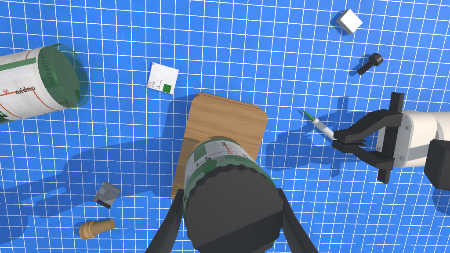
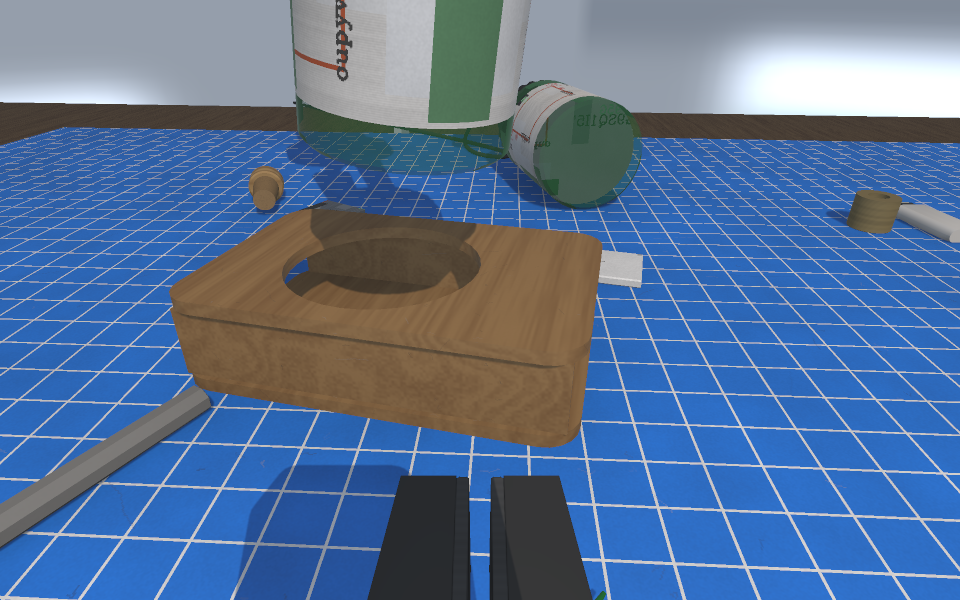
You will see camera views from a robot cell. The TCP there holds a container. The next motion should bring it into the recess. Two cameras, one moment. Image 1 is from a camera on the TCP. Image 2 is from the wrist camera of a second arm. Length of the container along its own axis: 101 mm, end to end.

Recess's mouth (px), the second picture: (383, 262)

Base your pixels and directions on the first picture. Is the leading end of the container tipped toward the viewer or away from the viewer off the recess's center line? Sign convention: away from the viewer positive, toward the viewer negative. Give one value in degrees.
6

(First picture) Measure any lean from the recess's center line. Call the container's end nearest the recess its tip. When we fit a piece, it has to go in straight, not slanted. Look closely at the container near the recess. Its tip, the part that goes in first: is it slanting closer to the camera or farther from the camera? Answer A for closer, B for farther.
B
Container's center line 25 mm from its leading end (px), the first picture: (221, 178)
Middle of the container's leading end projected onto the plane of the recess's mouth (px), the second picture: (412, 261)

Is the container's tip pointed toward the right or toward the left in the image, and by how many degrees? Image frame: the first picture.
Toward the left, 5°
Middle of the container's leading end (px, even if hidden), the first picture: (218, 170)
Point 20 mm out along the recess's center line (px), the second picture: (379, 207)
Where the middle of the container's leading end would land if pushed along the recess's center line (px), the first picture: (217, 155)
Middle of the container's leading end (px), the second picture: (406, 139)

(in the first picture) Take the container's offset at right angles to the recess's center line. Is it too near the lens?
Yes

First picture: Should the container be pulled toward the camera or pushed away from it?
pushed

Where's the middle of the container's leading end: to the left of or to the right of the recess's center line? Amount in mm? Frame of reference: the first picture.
0 mm

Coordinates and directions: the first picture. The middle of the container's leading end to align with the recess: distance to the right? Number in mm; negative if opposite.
0
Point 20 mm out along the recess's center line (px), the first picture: (218, 170)
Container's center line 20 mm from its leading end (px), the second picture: (409, 72)
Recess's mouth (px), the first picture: (218, 163)

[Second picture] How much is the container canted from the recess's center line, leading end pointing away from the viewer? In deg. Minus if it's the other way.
5

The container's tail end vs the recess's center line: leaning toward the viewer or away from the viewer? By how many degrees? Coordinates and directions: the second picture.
5 degrees toward

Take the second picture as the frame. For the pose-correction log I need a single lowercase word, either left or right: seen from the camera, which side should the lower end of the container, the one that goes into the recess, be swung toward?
right

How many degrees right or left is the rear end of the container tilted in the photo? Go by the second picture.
5° right.
